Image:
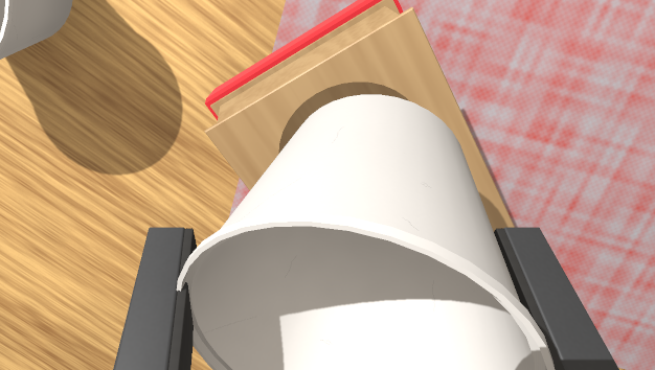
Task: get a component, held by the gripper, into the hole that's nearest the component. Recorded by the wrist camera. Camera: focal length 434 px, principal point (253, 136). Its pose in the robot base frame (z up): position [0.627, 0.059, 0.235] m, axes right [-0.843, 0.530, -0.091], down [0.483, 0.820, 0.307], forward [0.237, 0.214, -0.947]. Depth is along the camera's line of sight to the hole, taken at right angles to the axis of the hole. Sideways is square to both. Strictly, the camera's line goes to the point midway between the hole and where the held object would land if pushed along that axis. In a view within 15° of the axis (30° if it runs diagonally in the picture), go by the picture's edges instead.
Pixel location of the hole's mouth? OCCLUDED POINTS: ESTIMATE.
(351, 151)

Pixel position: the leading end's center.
(372, 169)

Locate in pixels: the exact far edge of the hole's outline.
(376, 205)

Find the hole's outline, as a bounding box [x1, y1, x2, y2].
[279, 82, 426, 211]

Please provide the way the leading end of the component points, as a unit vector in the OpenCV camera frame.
[0.32, -0.53, 0.78]

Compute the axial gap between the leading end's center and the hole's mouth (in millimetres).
28.0 mm

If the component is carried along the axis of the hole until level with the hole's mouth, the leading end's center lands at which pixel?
(353, 129)

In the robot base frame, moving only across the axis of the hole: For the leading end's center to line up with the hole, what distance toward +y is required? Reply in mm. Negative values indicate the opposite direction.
7.5

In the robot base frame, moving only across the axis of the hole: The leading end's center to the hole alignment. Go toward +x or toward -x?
+x

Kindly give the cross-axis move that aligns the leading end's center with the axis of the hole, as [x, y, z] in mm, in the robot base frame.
[4.5, 7.5, -1.3]

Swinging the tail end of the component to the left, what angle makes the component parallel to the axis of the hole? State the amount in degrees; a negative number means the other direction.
-20

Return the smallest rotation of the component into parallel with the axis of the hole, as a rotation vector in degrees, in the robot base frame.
[-4, -20, 3]

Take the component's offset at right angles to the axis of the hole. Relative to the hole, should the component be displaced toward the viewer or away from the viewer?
Away from the viewer

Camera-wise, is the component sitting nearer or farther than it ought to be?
nearer
